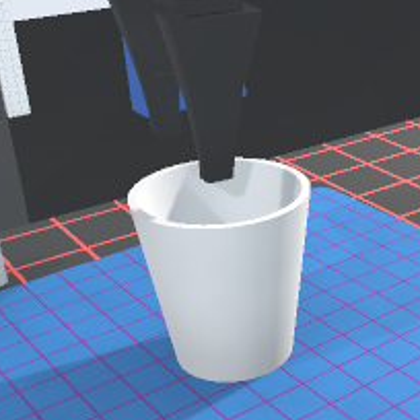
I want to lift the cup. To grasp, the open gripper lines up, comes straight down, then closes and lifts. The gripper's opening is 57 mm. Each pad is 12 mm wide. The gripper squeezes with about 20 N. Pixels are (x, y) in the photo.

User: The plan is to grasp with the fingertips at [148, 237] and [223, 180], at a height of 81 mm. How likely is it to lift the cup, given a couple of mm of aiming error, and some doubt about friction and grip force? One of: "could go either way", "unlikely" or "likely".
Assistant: unlikely
